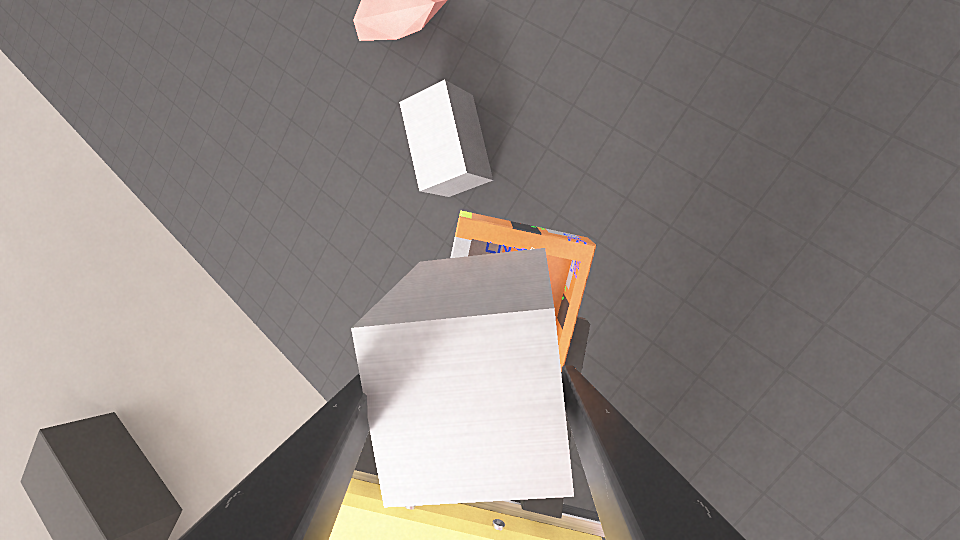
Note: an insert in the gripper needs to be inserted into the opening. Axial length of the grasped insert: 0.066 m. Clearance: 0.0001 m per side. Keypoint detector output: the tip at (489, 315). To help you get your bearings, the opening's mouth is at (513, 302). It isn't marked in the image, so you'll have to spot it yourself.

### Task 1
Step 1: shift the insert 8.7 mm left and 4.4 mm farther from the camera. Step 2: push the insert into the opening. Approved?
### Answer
Not yet. That move goes the wrong way. Tilt the insert's rear end 5° right, pivoting on its tip. Roll it 20° clockwise, as seen from its rear end. Shift the insert 8.7 mm right and 4.4 mm farther from the camera. Then guide it straight in.

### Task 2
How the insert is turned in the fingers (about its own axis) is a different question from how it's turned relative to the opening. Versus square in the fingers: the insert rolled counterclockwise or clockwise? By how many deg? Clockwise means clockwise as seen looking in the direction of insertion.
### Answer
9° counterclockwise

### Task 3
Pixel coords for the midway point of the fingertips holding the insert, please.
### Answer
(472, 377)

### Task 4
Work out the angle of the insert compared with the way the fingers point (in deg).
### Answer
6

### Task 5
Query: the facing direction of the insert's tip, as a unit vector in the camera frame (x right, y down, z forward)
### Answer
[0.09, -0.21, 0.97]

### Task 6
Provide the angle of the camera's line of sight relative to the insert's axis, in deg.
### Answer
17

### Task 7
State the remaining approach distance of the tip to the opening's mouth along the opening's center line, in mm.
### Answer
23.7 mm

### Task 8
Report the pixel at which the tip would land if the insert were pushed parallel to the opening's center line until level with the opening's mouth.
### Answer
(488, 294)

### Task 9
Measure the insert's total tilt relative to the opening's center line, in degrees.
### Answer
6
